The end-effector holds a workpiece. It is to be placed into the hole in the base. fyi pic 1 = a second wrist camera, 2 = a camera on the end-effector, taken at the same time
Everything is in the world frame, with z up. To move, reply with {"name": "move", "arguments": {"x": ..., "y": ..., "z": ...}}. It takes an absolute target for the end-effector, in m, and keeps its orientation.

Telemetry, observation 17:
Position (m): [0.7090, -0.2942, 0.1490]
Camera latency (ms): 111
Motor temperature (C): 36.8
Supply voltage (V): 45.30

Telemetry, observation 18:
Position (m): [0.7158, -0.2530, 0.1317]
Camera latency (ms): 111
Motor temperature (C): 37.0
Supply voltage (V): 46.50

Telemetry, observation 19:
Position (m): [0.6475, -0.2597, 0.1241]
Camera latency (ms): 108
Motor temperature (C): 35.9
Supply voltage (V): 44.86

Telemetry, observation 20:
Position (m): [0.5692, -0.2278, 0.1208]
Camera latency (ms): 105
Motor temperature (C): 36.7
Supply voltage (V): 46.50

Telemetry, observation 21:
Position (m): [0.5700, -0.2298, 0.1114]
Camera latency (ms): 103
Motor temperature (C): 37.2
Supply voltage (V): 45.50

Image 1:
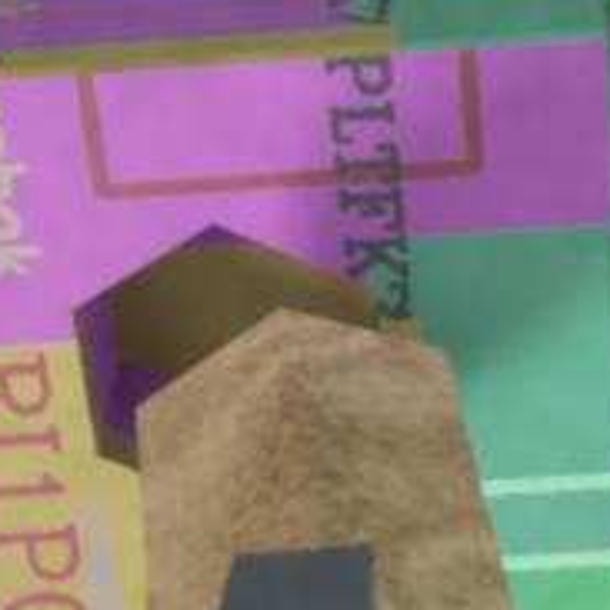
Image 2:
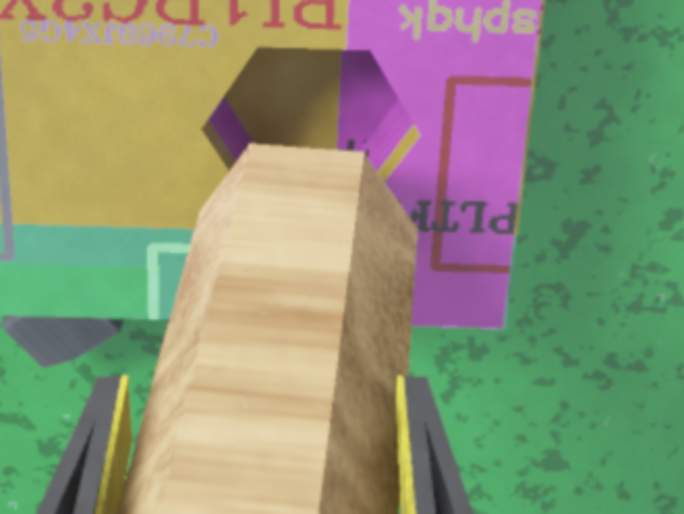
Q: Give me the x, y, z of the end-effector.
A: [0.5700, -0.2298, 0.1114]
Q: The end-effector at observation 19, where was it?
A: [0.6475, -0.2597, 0.1241]
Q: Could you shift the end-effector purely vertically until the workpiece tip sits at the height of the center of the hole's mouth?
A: {"name": "move", "arguments": {"x": 0.5700, "y": -0.2298, "z": 0.1010}}
